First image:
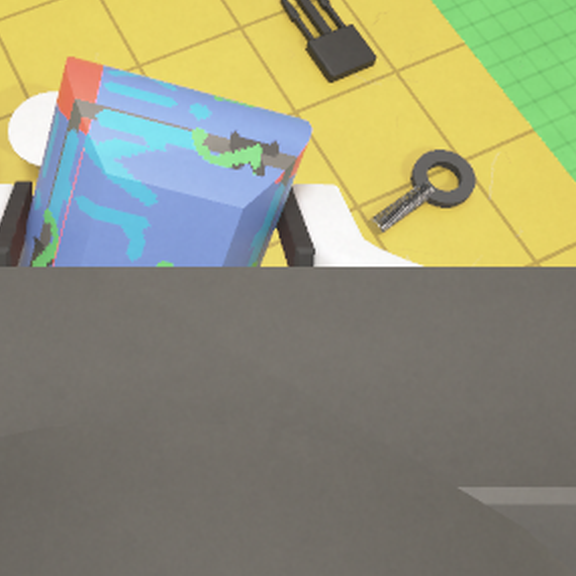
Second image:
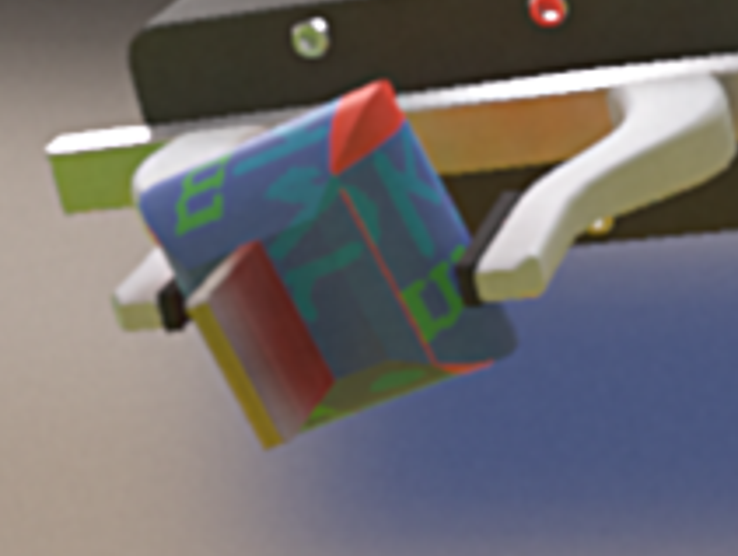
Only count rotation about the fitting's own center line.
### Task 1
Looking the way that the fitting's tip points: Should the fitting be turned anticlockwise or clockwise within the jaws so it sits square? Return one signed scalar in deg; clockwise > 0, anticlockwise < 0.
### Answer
-16
